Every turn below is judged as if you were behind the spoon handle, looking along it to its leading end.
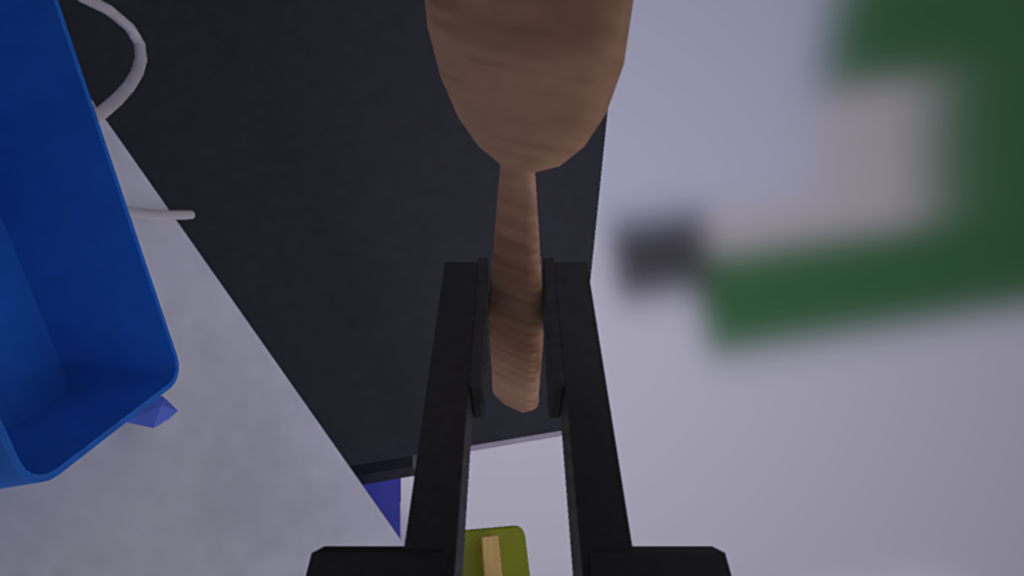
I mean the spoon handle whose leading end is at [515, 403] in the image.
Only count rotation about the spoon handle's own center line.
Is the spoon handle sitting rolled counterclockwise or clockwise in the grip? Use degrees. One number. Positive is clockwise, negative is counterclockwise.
27
